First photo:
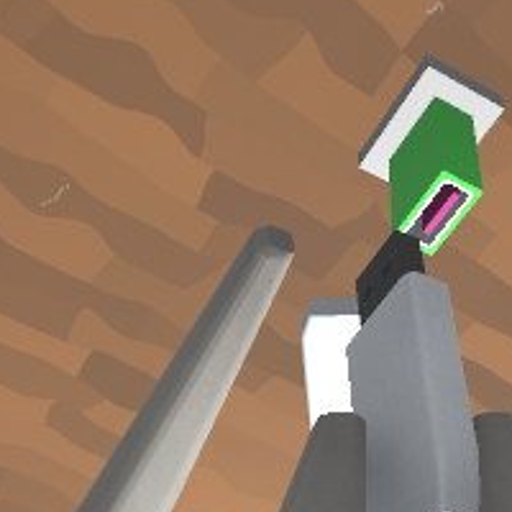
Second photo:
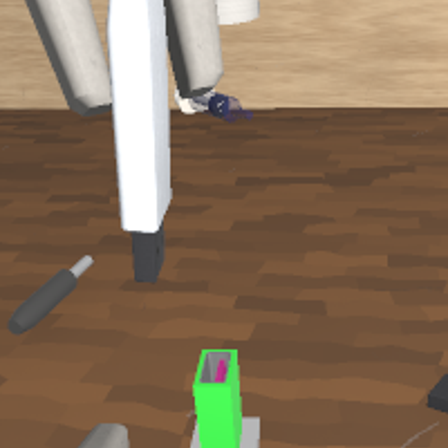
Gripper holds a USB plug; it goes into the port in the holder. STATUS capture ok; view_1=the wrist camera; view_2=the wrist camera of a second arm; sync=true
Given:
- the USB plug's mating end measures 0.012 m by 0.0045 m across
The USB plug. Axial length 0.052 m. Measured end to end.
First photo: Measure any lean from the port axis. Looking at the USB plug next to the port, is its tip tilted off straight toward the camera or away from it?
Its tip is tilted off toward the camera.
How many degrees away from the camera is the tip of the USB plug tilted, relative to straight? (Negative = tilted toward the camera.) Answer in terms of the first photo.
-5°
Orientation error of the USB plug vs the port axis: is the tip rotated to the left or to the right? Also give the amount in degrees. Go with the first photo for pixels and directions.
4° left
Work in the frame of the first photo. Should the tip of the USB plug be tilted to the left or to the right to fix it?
The tip should be tilted to the right.
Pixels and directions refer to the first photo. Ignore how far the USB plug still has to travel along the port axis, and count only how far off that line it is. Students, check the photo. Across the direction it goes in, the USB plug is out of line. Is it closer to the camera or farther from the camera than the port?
Closer
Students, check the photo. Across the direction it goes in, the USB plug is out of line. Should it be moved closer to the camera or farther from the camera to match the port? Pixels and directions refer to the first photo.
Farther
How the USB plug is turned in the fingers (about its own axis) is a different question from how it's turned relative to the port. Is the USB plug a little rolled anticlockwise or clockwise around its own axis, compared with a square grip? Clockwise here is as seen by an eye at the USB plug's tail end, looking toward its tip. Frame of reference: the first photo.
Clockwise
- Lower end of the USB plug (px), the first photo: x=386, y=259
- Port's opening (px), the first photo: x=437, y=214
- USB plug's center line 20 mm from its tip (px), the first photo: x=400, y=357
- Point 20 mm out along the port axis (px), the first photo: x=444, y=290
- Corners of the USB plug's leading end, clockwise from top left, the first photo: x=395, y=227, x=420, y=238, x=378, y=290, x=354, y=281
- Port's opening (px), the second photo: x=215, y=367
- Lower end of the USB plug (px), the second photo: x=150, y=269
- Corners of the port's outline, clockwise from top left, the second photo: x=207, y=352, x=229, y=352, x=224, y=382, x=200, y=382
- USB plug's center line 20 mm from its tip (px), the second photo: x=145, y=174
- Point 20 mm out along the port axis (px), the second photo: x=208, y=286
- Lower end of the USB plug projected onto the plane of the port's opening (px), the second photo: x=163, y=361
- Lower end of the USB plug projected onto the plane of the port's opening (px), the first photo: x=382, y=172
